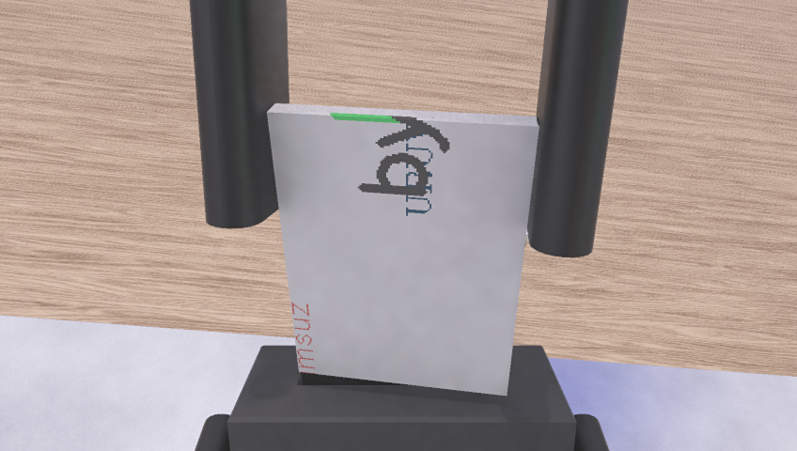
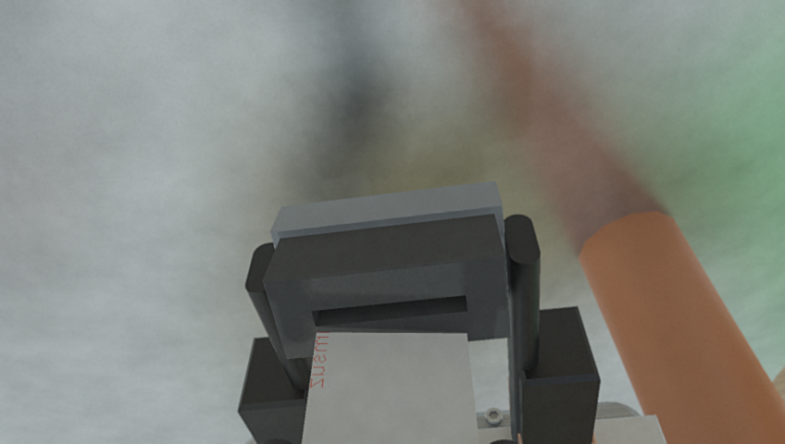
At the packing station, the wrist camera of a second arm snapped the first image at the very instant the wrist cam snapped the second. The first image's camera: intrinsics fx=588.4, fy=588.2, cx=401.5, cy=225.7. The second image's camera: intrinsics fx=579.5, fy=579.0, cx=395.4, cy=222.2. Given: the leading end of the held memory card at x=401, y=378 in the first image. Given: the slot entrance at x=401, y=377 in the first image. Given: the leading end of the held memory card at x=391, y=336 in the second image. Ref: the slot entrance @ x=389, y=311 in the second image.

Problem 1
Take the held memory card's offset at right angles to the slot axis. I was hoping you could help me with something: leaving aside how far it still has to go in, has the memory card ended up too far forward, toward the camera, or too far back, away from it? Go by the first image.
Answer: forward
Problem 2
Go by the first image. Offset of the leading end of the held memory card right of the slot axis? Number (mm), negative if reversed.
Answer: 0.0
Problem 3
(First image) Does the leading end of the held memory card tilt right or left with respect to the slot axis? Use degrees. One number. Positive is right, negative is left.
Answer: 0.2
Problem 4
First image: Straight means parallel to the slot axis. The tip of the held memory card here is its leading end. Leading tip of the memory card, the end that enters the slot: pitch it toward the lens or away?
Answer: Toward the lens
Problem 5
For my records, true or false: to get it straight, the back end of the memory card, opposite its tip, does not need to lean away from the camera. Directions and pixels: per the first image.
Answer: False
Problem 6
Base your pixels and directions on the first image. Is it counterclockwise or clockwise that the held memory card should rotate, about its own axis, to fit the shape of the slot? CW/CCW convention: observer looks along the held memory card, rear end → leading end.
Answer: Counterclockwise
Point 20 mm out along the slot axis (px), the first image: x=401, y=221
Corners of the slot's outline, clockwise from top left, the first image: x=301, y=370, x=502, y=370, x=506, y=385, x=297, y=385
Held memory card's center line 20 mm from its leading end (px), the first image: x=401, y=229
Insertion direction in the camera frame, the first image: [0.00, 0.95, 0.31]
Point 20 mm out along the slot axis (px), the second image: x=382, y=404
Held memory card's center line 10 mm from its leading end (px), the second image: x=391, y=390
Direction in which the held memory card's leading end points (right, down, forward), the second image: [0.00, -0.65, 0.76]
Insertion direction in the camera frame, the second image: [0.03, -0.48, 0.88]
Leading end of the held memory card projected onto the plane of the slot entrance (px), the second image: x=392, y=327
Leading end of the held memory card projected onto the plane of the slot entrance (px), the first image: x=401, y=393
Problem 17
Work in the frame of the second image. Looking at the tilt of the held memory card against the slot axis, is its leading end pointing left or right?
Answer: Left
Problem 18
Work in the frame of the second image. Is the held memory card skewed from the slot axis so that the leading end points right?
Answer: No
